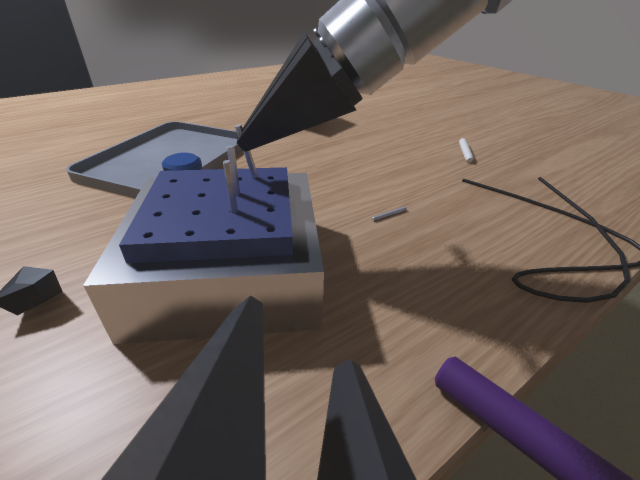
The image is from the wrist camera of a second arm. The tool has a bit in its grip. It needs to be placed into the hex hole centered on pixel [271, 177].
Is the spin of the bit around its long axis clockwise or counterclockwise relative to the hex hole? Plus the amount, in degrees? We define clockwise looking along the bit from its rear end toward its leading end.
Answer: Unclear from this view: probably between 43° clockwise and 28° counterclockwise. I'd look again from closer, or from another side.
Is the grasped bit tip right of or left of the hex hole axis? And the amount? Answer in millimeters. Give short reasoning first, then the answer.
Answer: Leading end at [255, 176], hex hole at [271, 177]
Gap along the axis ≈ 0.5 mm
Pushed straight in, it lands at [255, 177]
Its miss has a component of 15.6 px left
Scale that way ≈ 1.53 px/mm
Offset = 15.6 / 1.53 = 10.2 mm
=> Left, 10.2 mm
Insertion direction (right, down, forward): [-0.02, 0.80, 0.59]
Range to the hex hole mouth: 24.6 cm
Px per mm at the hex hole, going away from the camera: 0.7
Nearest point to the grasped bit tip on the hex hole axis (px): [271, 176]
